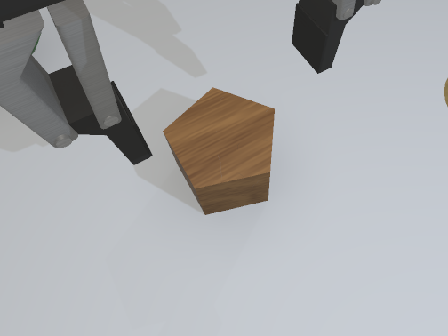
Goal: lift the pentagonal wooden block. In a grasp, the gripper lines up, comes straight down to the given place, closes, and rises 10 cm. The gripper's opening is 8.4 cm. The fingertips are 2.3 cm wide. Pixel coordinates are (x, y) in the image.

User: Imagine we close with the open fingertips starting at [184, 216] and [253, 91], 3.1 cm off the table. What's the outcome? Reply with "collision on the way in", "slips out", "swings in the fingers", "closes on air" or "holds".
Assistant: holds
